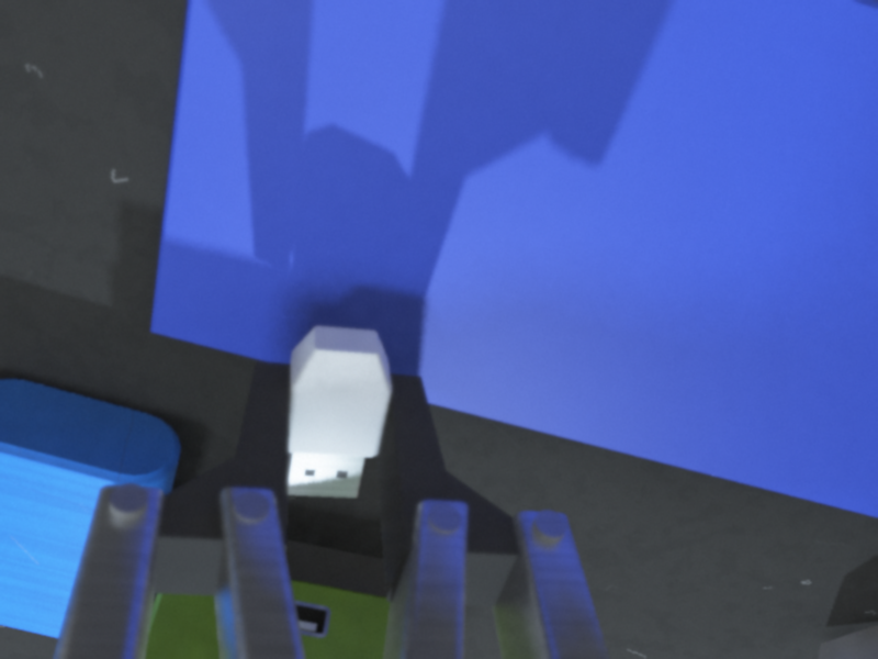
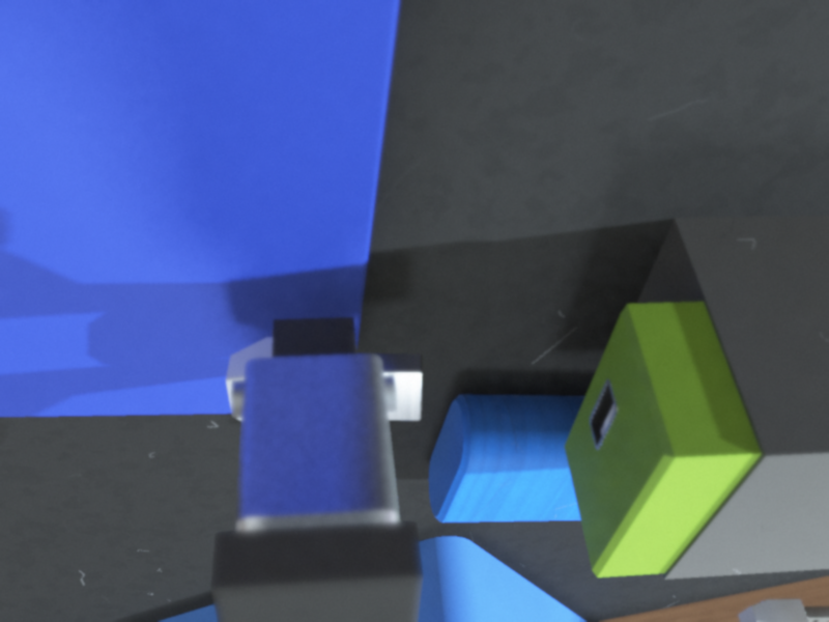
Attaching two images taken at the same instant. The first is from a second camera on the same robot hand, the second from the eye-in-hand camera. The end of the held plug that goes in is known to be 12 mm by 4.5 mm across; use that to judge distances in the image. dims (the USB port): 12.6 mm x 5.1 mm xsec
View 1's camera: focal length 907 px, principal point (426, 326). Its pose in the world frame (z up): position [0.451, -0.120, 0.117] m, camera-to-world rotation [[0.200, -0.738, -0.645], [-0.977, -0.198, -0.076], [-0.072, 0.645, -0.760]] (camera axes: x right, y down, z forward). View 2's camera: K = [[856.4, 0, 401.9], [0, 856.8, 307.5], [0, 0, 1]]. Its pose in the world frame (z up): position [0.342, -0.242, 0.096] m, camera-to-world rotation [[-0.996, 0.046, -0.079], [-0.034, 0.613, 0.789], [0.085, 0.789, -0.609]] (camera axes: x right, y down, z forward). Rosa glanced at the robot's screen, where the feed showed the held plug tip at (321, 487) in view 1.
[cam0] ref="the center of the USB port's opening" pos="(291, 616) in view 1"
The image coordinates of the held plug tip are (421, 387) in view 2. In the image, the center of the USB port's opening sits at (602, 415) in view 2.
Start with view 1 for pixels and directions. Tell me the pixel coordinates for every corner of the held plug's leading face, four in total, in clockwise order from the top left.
(286, 475), (355, 479), (357, 498), (285, 495)
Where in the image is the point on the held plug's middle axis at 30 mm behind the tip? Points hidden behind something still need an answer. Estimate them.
(344, 349)
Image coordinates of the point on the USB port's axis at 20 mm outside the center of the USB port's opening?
(307, 554)
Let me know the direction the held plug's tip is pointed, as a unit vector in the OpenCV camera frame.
[-0.18, 0.79, 0.58]
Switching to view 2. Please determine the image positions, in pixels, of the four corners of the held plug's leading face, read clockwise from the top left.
(422, 353), (422, 372), (420, 421), (420, 401)
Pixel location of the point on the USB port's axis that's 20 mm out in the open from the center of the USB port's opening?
(484, 420)
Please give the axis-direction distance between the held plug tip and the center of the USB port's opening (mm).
29.8 mm
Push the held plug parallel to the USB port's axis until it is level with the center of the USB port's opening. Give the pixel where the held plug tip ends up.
(593, 380)
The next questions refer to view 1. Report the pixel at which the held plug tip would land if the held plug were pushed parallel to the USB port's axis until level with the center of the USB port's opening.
(298, 583)
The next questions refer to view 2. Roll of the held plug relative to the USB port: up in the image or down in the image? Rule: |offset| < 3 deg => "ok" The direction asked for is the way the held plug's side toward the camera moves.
Up
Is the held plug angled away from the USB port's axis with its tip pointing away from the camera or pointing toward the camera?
Toward
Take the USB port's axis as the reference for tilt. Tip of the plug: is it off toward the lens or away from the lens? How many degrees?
Toward the lens, 5°
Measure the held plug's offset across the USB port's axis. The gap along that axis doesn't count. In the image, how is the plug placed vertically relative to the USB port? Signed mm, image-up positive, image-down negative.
+5.9 mm
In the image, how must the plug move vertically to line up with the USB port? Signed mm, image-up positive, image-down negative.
-5.9 mm
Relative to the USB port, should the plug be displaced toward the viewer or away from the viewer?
Toward the viewer
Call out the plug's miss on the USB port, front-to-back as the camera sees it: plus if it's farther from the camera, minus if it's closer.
+3.7 mm
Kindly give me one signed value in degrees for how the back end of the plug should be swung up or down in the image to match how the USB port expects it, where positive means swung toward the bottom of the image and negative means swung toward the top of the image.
+3°
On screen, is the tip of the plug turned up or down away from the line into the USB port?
down
